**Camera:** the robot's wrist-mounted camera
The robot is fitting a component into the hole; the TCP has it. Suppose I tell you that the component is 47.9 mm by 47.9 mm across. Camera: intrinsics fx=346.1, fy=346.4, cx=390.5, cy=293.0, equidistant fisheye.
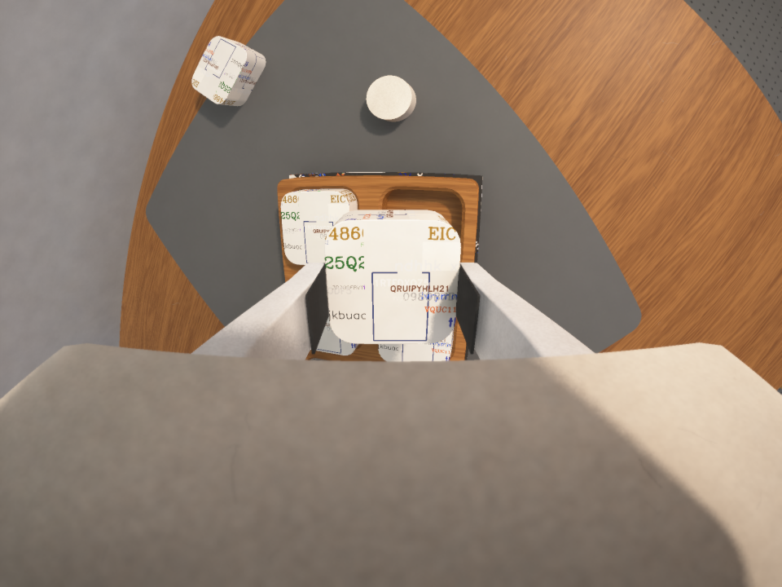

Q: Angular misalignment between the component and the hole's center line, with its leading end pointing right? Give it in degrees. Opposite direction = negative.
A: -15

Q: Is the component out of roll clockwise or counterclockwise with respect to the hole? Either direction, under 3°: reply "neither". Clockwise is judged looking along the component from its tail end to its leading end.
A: neither

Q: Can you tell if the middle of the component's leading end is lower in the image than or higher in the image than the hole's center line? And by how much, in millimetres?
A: 2.1 mm lower

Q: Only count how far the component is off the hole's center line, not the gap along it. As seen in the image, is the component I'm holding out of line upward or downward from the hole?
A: downward
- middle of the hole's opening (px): (420, 230)
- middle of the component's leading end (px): (392, 265)
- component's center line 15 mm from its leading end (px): (392, 276)
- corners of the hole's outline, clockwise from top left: (381, 189), (462, 192), (458, 272), (381, 266)
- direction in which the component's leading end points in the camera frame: [0.00, -0.37, 0.93]
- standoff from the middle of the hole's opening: 64.0 mm
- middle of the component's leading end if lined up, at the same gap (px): (392, 260)
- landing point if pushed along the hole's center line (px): (420, 234)
